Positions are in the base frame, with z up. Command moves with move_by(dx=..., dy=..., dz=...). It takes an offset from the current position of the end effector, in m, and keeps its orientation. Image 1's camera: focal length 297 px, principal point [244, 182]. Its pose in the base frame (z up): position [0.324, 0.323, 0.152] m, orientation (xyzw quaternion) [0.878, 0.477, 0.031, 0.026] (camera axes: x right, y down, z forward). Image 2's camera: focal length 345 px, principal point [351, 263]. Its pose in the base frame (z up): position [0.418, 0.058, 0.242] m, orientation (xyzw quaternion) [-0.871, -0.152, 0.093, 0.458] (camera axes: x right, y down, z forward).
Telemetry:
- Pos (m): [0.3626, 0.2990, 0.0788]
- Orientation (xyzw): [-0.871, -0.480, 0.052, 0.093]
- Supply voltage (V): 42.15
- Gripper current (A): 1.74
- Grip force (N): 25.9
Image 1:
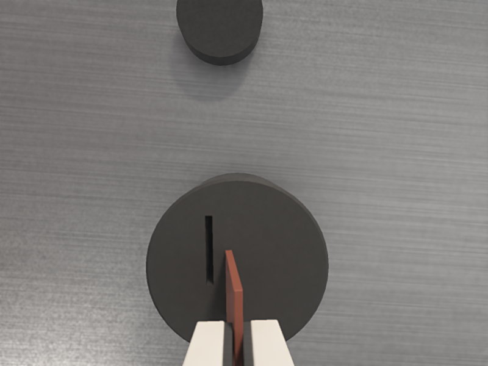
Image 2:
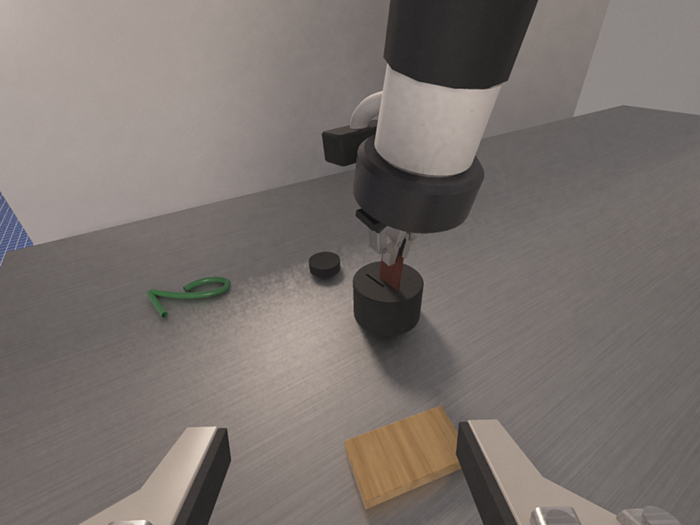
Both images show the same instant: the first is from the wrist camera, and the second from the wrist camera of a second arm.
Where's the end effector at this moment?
[0.3626, 0.2990, 0.0788]

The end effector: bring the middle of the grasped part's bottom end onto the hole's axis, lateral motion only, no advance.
move_by(dx=-0.0135, dy=0.0007, dz=0.0000)

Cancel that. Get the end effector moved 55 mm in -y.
move_by(dx=0.0000, dy=-0.0550, dz=0.0000)
